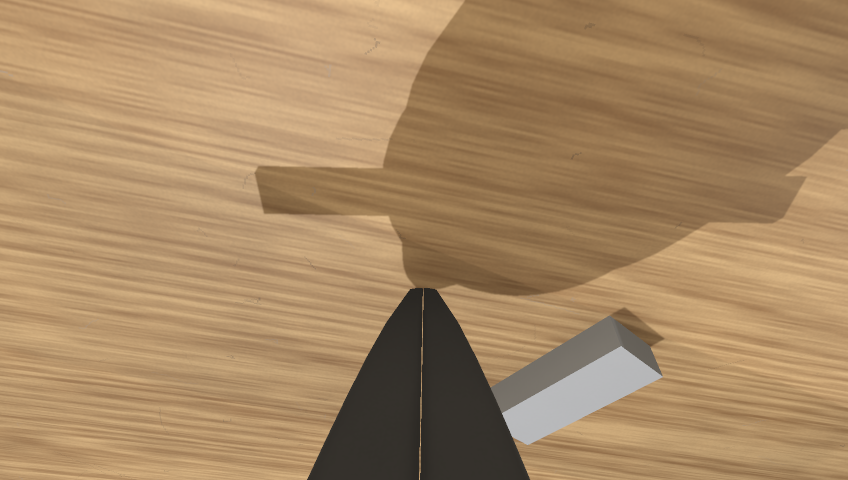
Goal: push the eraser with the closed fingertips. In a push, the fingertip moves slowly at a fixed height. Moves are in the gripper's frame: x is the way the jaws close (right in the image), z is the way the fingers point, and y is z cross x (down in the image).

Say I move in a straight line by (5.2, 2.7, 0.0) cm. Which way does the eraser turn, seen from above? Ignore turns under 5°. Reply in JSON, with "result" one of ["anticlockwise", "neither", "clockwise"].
{"result": "clockwise"}

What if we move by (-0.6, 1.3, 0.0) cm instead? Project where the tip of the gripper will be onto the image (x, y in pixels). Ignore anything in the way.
(399, 328)

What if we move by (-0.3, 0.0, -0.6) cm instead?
(410, 312)
